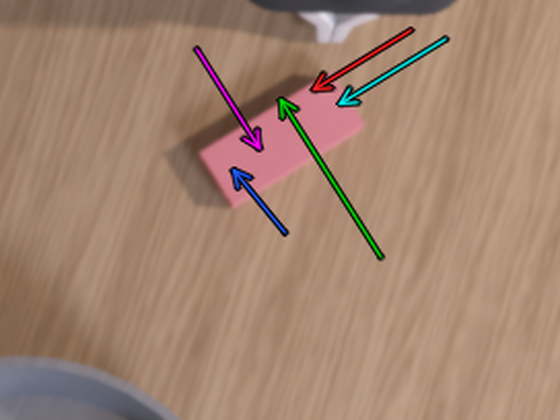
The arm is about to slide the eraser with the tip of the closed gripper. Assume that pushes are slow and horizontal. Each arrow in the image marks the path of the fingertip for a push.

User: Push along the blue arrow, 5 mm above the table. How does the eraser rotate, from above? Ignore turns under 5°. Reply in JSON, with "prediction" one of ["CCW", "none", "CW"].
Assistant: {"prediction": "CW"}
